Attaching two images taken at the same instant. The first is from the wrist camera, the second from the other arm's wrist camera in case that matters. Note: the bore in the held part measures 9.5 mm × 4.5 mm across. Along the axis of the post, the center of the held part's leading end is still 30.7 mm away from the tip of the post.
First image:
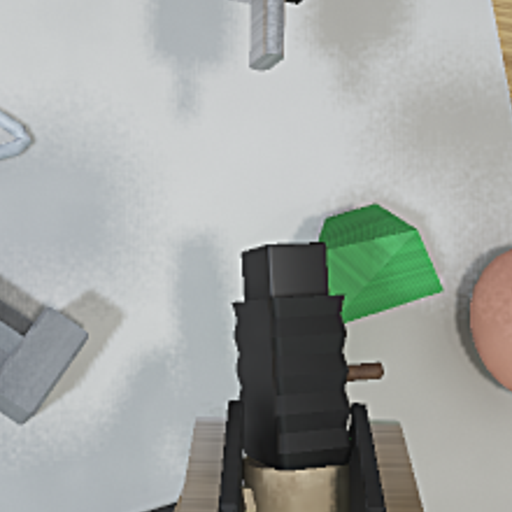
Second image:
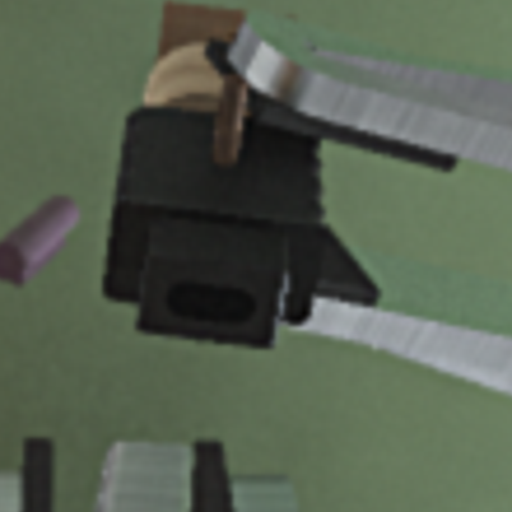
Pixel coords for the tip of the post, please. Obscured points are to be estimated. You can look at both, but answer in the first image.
[266, 62]
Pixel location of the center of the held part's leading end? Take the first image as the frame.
[282, 246]
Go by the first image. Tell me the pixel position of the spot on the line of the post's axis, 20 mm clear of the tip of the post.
[263, 183]
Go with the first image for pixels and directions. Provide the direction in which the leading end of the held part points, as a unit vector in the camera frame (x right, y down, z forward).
[-0.06, -1.00, -0.07]
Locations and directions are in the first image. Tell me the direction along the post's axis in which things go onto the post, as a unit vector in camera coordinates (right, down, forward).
[0.02, -1.00, 0.00]
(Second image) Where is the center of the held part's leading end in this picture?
[210, 303]
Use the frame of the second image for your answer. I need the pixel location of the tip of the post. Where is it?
[154, 461]
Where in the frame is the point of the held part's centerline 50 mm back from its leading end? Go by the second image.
[221, 105]
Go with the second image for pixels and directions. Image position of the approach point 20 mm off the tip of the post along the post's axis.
[170, 364]
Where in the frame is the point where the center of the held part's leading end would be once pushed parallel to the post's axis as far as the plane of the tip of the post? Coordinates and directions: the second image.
[192, 444]
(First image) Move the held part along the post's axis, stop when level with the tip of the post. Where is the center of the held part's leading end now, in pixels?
[286, 57]
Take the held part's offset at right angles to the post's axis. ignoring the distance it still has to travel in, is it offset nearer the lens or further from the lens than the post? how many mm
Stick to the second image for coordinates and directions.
nearer the lens, 2 mm
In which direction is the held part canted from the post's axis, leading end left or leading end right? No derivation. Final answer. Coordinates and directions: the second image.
right
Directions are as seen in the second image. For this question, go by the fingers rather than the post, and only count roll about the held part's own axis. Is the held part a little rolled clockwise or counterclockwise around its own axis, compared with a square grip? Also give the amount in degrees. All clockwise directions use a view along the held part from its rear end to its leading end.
clockwise, 17.1°
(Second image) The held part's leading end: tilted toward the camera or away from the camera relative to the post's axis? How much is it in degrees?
away, 5.6°
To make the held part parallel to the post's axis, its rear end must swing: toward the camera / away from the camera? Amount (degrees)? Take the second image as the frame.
away, 5.6°
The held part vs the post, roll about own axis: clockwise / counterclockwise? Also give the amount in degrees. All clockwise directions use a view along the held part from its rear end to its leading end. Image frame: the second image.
counterclockwise, 5.2°
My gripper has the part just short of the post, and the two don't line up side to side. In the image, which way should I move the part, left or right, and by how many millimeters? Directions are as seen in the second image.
Left, 3 mm
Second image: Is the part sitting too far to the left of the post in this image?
No
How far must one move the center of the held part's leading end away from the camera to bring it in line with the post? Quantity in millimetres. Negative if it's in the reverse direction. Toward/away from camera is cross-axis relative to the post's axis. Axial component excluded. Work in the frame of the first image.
2
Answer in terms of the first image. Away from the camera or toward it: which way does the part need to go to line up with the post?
away
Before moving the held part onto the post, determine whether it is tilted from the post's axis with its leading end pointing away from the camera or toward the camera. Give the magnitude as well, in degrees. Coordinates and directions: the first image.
toward, 3.9°
